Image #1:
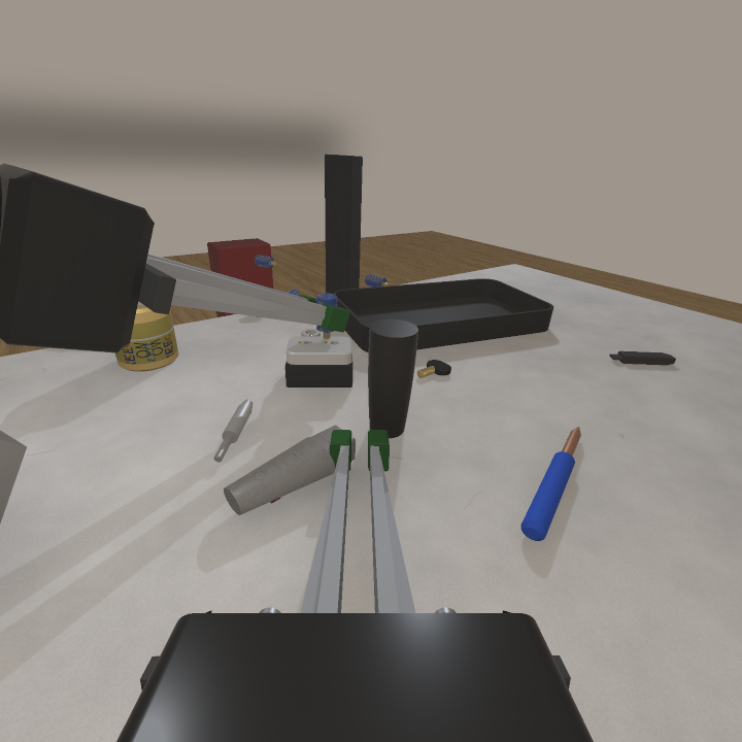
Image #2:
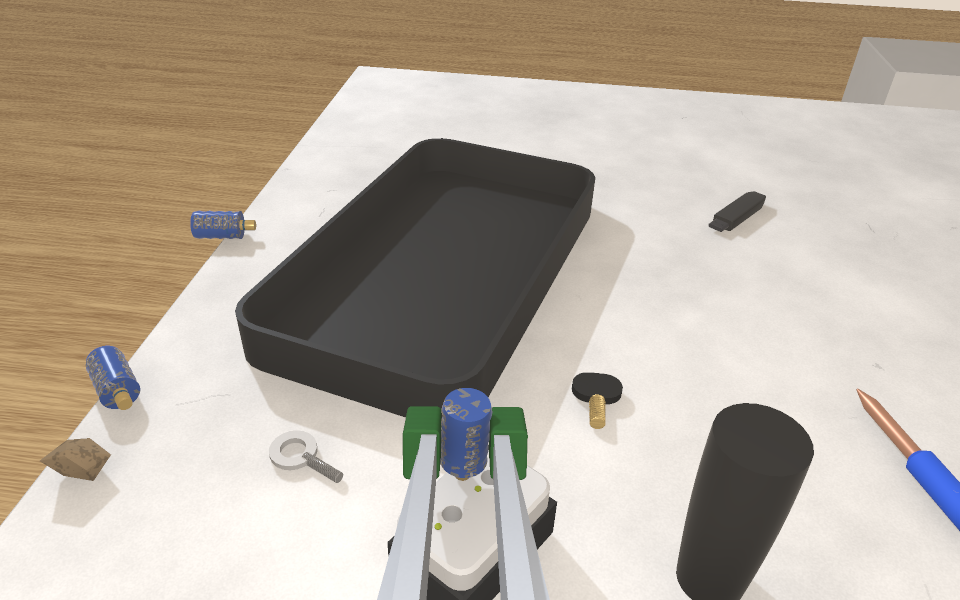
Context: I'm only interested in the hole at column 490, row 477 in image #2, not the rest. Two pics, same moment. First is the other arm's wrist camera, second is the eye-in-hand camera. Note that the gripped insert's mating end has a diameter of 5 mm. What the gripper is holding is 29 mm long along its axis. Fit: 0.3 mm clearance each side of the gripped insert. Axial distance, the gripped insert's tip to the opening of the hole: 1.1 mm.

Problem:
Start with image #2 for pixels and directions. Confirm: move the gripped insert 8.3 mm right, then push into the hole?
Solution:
Yes. It's already straight, so go ahead.
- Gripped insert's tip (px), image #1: x=326, y=337
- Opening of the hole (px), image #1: x=334, y=342
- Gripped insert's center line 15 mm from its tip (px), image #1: x=326, y=316
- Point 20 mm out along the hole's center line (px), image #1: x=334, y=314
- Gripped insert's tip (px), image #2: x=462, y=474
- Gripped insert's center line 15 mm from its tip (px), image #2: x=464, y=439
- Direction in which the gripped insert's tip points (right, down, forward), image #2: [-0.06, 0.79, 0.61]
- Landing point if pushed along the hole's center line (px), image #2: x=462, y=476
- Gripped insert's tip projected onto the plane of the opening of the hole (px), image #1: x=326, y=338
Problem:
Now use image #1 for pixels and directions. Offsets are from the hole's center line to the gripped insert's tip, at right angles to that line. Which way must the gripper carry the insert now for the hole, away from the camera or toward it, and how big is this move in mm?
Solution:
Toward the camera, 6.5 mm.
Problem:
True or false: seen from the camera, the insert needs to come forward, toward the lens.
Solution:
True
